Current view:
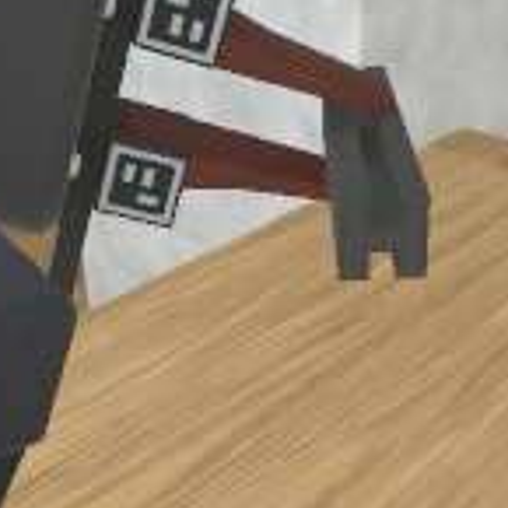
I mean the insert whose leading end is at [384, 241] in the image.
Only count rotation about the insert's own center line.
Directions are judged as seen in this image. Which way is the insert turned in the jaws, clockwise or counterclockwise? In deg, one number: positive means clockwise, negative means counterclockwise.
-18

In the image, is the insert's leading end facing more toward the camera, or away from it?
Toward

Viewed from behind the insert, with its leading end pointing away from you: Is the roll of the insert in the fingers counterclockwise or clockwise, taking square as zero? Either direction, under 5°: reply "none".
Clockwise

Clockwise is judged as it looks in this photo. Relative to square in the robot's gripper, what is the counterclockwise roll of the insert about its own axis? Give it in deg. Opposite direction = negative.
18
